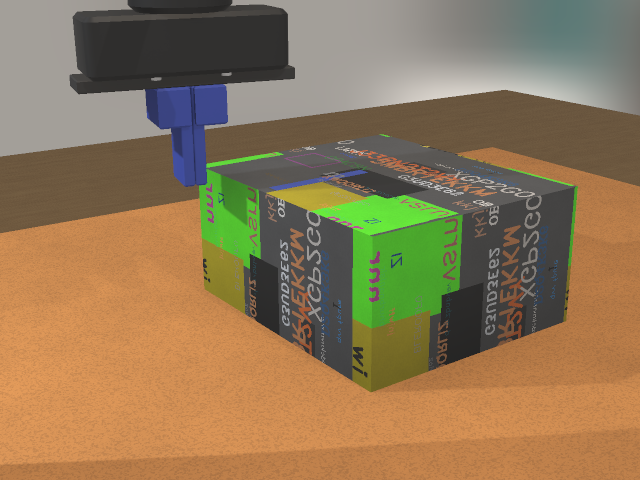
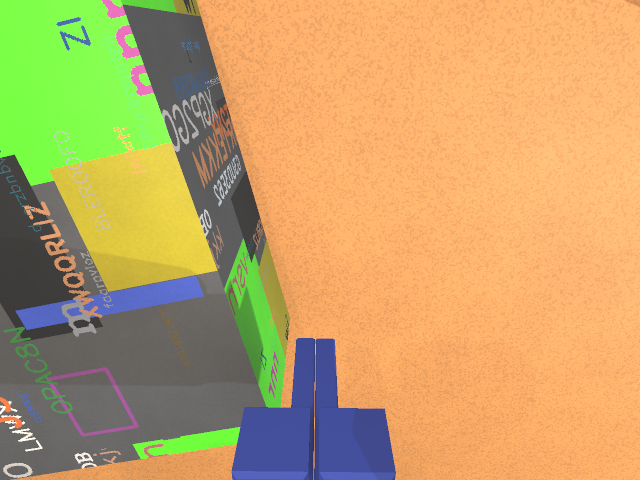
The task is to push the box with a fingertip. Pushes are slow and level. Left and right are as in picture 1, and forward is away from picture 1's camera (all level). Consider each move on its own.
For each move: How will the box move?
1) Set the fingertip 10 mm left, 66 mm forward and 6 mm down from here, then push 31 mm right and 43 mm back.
It slides, and turns counterclockwise by about 10° (seen from above).
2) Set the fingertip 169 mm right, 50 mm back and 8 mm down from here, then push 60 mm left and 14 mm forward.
It slides, and turns clockwise by about 15° (seen from above).
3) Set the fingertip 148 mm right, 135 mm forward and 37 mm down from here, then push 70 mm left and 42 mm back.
It slides, and turns counterclockwise by about 20° (seen from above).
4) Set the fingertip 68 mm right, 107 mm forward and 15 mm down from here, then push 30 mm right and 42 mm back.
It slides, and turns clockwise by about 10° (seen from above).
